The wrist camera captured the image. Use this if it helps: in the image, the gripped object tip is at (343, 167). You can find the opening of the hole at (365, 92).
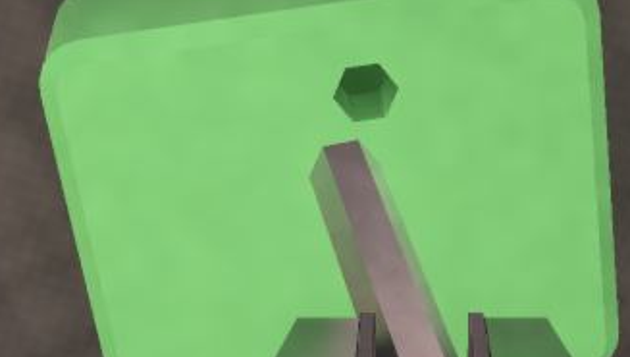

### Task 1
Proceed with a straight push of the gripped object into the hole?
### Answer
No. Swing the gripped object's rear end 6° left and 10° to the near side, pivoting on its tip. Shift the gripped object 3 mm right and 2 mm to the far side. Then guide it straight in.
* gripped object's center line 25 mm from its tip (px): (406, 338)
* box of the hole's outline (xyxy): [334, 63, 397, 121]
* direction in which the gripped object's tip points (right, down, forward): [-0.22, -0.61, 0.76]
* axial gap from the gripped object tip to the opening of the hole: 23 mm
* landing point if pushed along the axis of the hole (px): (328, 77)
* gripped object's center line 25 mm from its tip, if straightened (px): (364, 299)
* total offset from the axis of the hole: 4 mm
